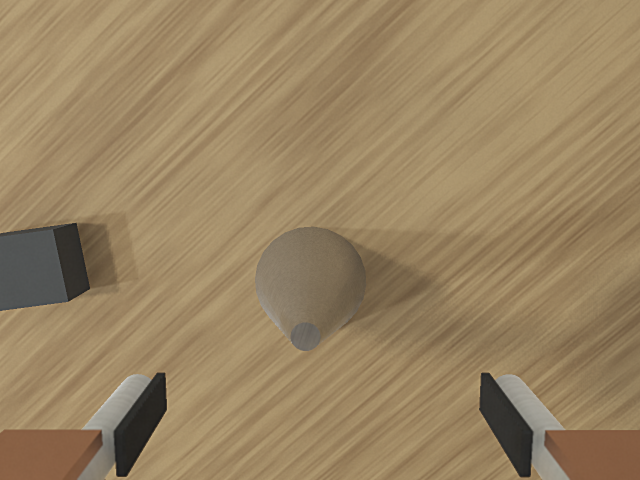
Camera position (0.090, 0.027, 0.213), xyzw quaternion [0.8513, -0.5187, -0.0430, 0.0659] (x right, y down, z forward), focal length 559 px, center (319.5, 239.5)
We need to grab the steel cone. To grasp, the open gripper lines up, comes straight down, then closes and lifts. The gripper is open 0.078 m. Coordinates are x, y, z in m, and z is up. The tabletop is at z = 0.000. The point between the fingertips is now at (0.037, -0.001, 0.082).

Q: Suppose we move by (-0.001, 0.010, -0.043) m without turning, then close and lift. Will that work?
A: Yes.

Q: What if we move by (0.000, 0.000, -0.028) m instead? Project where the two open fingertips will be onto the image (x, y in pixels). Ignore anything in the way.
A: (192, 351) and (453, 351)

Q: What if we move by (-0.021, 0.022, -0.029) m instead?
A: (99, 377) and (355, 377)

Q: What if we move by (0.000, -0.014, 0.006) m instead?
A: (212, 427) and (537, 427)
